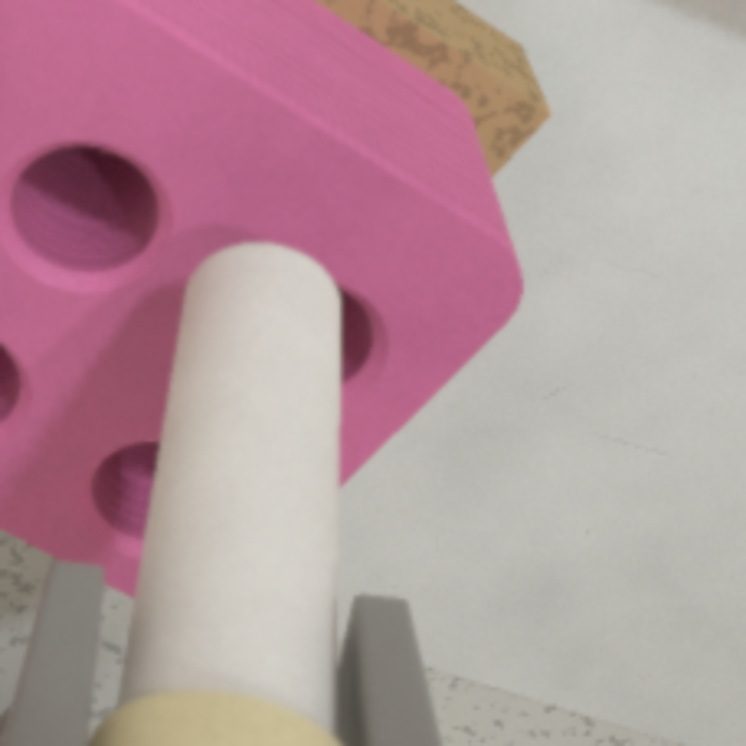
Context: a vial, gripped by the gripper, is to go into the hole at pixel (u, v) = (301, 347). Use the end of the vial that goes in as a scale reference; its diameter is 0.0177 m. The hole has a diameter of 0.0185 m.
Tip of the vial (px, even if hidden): (262, 299)
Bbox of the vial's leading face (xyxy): [194, 244, 332, 352]
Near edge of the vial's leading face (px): (259, 244)
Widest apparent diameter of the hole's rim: 145 px
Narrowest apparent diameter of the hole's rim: 115 px
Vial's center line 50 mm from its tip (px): (227, 698)
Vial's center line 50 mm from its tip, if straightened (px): (273, 677)
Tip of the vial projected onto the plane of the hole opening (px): (261, 243)
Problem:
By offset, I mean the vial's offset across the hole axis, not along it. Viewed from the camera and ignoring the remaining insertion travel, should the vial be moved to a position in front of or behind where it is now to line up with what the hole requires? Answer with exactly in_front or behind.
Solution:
behind
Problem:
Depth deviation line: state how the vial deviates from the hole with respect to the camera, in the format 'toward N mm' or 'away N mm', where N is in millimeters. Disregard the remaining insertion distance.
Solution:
toward 16.0 mm
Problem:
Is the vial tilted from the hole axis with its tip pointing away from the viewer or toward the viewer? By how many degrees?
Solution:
Toward, 3°
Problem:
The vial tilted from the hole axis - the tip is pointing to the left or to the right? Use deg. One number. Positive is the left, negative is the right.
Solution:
-4
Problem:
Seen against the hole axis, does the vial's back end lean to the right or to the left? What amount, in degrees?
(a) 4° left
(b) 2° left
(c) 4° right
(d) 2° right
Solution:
a
